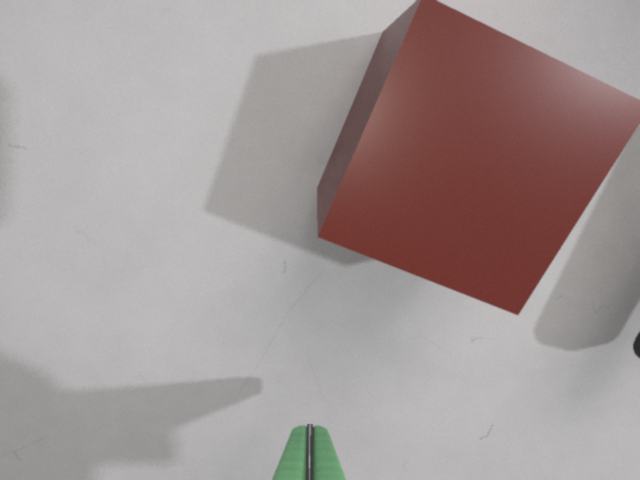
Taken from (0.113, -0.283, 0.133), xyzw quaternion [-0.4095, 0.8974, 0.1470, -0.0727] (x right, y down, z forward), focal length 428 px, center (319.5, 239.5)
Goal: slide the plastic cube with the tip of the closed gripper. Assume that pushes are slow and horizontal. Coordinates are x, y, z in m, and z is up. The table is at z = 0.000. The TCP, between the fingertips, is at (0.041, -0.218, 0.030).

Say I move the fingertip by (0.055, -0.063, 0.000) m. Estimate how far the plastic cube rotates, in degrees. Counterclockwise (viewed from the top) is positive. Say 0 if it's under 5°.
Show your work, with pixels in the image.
The push goes from (309, 432) to (357, 154).
In the image, it goes mostly up.
The center of mass is at (442, 157). Projected to the push's height, it's at (449, 160).
The push's line passes left of the center of mass.
Pushing up, left of the center of mass, turns it clockwise.
Answer: -30
